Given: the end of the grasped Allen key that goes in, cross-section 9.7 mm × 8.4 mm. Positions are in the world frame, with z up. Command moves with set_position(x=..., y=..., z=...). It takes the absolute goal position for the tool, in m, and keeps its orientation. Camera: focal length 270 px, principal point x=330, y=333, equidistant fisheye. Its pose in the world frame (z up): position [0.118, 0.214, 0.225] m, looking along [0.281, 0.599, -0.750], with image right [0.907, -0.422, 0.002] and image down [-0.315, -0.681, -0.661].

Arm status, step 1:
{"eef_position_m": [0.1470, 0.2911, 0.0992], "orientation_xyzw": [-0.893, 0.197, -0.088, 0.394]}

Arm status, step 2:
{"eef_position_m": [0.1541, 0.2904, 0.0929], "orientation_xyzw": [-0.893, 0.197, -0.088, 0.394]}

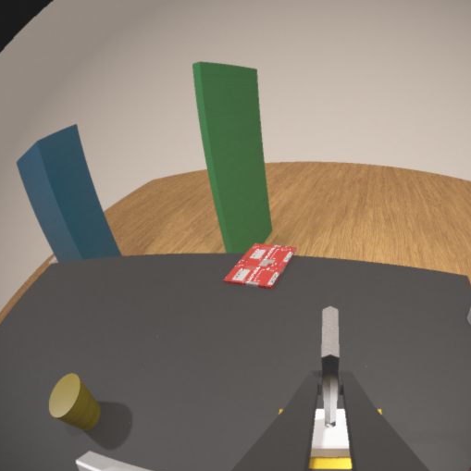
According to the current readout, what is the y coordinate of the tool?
0.2904 m
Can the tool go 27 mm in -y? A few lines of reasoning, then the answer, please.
Now at [0.1541, 0.2904, 0.0929]
Move by [0.0000, -0.0270, 0.0000]
x: 0.1541 + 0.0000 = 0.1541
y: 0.2904 - 0.0270 = 0.2634
z: 0.0929 + 0.0000 = 0.0929
Answer: set_position(x=0.1541, y=0.2634, z=0.0929)
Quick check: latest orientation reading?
[-0.893, 0.197, -0.088, 0.394]
